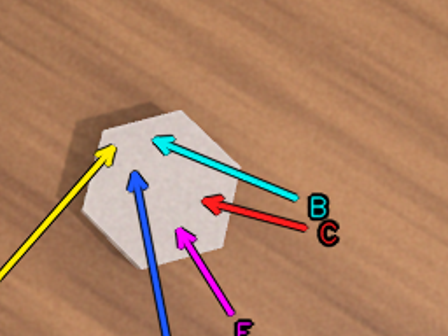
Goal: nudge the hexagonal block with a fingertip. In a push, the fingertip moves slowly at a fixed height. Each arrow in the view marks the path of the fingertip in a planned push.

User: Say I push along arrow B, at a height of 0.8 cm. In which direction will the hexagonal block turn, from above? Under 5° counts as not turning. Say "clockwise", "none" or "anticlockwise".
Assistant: anticlockwise

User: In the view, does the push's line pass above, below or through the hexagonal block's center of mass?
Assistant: Above it

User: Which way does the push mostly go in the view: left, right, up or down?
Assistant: left

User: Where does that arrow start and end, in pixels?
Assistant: From (295, 197) to (156, 140)
